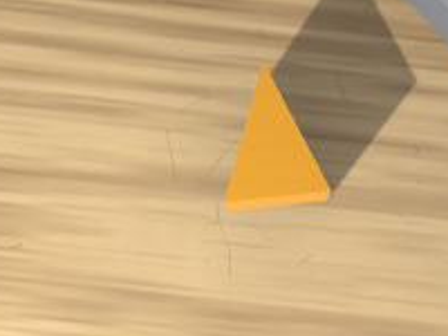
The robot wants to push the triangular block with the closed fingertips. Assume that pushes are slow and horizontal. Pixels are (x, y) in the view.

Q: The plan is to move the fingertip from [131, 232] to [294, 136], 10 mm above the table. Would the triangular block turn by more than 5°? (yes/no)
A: no
